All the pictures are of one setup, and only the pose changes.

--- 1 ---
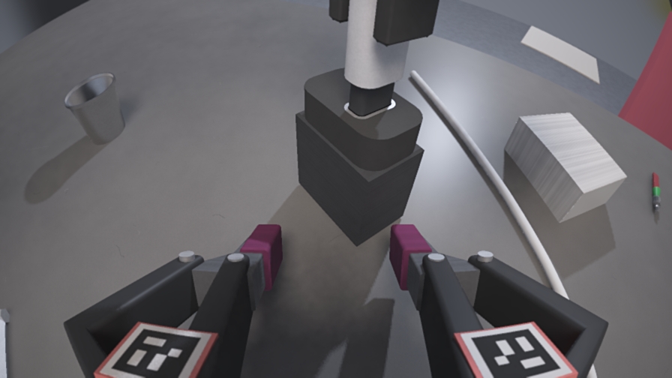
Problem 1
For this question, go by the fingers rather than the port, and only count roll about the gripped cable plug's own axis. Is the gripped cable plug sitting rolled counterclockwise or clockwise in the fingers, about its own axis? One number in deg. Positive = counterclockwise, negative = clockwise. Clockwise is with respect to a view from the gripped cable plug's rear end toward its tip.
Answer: 0.0

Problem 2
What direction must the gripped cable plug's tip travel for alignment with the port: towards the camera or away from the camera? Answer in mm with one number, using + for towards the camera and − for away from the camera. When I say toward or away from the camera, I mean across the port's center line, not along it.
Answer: 0.0

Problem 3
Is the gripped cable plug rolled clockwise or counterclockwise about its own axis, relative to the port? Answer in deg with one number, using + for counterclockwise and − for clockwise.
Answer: 0.0

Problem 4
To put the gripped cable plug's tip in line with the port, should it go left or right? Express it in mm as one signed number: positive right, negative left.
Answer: 0.0

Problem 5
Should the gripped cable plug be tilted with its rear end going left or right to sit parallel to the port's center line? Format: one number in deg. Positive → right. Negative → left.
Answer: 0.0

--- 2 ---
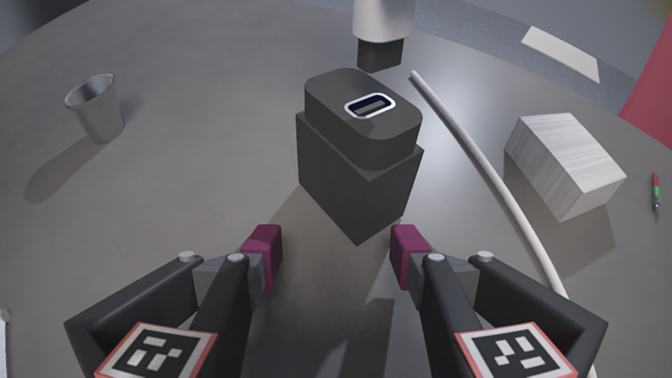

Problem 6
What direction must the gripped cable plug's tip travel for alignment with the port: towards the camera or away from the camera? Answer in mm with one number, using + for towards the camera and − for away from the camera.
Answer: +5.7

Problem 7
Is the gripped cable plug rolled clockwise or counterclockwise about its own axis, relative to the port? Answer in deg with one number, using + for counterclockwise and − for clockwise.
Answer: -2.1

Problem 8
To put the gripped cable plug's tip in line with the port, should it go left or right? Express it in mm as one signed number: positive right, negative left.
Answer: -1.1

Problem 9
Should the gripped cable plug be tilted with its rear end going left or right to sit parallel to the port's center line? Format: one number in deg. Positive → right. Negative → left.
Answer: +1.8

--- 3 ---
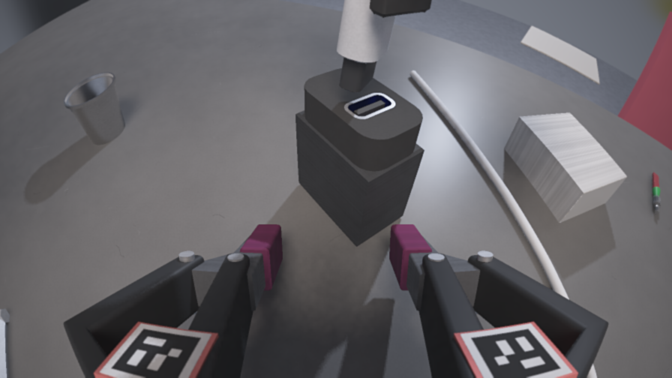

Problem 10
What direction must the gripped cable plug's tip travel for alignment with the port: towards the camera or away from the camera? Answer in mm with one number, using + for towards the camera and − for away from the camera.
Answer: +2.6

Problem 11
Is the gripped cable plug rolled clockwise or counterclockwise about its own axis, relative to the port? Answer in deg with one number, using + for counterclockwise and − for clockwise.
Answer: +27.0

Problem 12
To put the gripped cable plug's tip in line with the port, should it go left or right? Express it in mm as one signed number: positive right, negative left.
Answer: +5.4

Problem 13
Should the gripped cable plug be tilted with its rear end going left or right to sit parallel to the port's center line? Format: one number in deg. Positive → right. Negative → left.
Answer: -4.9

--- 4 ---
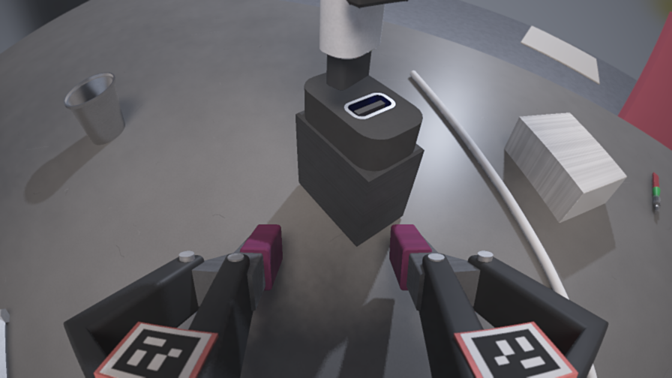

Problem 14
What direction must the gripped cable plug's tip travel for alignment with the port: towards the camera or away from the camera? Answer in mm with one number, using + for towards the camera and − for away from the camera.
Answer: -2.3

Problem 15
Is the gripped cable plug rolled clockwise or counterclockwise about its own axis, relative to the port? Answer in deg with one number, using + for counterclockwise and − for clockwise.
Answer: +13.9

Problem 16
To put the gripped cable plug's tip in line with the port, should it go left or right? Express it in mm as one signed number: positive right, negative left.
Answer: +8.0

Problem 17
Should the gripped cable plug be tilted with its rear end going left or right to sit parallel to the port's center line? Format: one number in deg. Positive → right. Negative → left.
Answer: +0.3

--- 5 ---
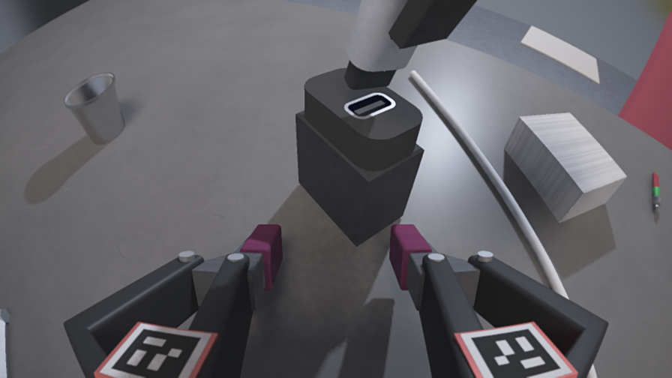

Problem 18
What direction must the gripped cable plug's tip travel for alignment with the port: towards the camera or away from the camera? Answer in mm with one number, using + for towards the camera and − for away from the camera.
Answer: +2.2

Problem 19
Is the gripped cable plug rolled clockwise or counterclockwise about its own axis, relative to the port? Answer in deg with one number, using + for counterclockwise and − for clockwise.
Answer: -15.6

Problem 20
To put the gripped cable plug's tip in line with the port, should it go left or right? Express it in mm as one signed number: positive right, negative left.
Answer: +2.1

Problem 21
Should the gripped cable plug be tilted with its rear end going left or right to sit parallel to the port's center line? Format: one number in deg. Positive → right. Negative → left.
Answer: -11.3

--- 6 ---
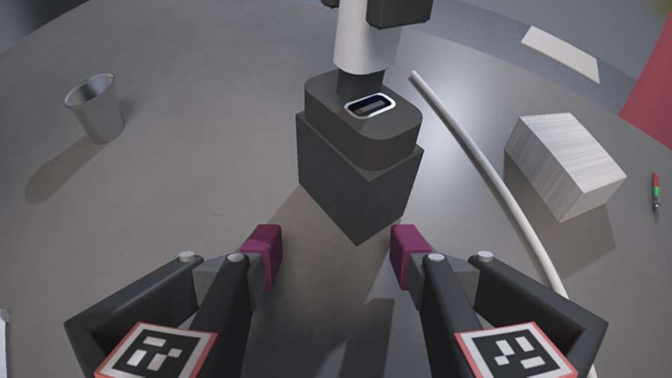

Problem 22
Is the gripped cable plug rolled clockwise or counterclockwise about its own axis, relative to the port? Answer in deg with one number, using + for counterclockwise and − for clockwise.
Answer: -1.4

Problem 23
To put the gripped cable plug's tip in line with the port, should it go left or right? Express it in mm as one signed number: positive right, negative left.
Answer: +4.4

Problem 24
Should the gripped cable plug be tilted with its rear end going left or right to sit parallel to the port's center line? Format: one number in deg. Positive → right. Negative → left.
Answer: -3.4

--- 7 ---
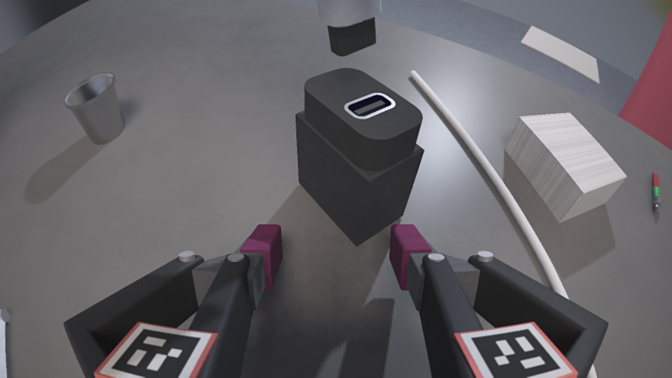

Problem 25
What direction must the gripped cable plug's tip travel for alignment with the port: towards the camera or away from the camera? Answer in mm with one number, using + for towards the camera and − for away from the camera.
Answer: +8.9

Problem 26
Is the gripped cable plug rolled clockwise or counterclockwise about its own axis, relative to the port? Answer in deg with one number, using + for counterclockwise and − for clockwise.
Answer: -3.7

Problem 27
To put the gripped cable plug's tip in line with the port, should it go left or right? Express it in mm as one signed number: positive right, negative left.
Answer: +7.5

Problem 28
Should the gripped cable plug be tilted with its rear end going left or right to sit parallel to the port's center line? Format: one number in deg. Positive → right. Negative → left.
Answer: +8.8

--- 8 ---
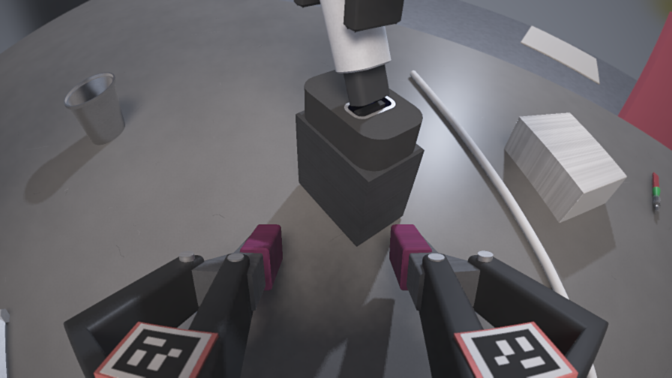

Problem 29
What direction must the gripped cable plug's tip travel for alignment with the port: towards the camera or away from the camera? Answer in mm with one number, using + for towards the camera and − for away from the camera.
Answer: +0.1

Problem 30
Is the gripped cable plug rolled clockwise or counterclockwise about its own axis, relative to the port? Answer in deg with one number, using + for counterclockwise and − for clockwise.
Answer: +8.8

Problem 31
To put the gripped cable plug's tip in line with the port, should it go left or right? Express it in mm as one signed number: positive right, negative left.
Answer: +0.2

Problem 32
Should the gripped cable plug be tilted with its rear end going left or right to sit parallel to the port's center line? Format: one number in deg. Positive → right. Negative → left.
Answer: +17.5
